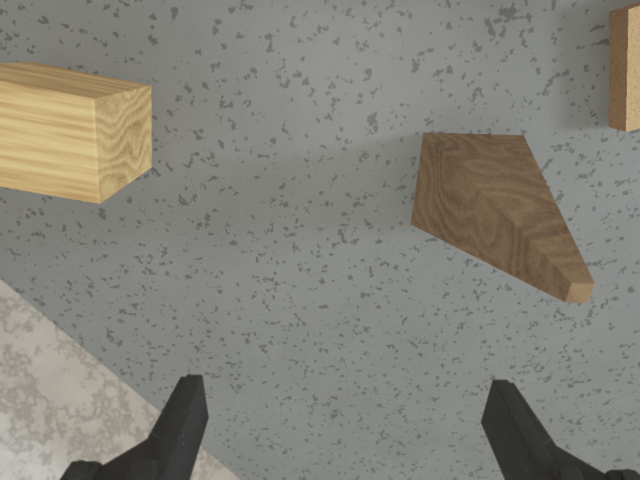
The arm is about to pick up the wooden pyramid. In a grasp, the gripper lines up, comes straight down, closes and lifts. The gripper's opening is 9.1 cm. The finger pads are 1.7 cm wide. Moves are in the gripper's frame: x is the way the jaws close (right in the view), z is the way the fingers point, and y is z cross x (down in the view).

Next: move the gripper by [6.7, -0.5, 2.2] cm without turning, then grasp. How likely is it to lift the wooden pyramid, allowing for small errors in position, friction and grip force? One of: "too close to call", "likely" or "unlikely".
unlikely
